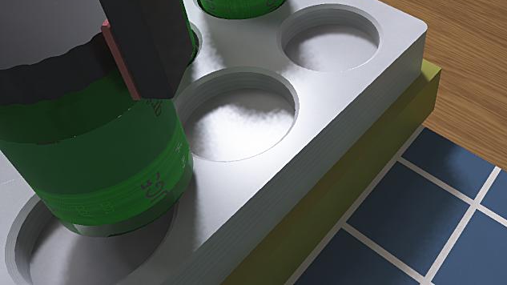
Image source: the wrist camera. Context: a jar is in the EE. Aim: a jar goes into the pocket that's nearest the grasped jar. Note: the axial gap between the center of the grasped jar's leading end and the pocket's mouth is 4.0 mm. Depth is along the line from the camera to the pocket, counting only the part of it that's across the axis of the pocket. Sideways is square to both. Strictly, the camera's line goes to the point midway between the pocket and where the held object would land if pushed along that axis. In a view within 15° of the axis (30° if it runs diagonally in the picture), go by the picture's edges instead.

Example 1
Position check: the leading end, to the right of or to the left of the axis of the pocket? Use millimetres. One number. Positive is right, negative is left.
14.6

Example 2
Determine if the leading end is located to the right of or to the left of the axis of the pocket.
Right

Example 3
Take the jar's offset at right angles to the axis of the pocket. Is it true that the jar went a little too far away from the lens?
Yes

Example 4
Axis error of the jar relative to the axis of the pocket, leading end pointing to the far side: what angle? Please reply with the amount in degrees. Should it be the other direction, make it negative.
0

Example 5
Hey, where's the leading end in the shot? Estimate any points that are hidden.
(127, 179)

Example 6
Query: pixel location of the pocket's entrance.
(96, 218)

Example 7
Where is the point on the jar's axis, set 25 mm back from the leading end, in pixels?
(103, 137)

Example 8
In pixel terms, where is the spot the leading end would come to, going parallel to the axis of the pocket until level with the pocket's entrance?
(130, 185)

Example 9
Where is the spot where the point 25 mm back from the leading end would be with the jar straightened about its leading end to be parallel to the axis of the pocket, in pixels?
(103, 138)

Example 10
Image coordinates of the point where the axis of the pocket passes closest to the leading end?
(92, 213)

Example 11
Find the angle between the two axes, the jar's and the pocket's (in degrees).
0
